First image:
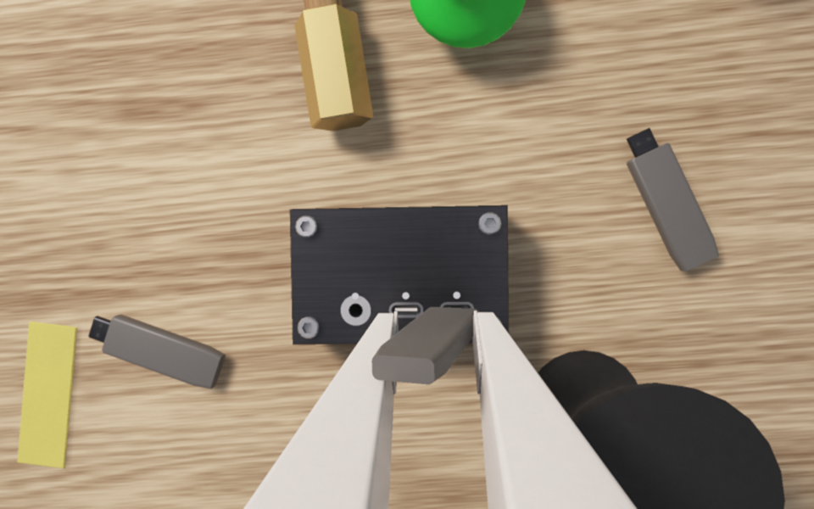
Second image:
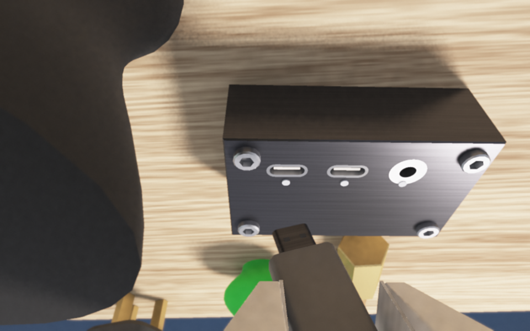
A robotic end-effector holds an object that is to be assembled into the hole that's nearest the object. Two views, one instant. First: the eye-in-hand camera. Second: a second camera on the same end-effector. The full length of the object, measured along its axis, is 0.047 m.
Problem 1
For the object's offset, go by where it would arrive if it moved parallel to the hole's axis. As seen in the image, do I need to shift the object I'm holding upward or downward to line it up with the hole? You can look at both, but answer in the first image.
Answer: downward

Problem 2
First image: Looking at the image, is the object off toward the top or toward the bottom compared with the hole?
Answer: It's off toward the top of the image.

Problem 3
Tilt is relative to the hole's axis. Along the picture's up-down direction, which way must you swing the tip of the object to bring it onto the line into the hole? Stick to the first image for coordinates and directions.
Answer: Downward

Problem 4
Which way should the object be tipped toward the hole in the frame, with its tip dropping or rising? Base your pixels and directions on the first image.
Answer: dropping

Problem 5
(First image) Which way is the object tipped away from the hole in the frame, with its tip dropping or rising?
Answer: rising

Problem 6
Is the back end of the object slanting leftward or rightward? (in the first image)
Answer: It slants leftward.

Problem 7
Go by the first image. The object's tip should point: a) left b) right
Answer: a

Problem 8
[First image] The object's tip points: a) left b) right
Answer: b
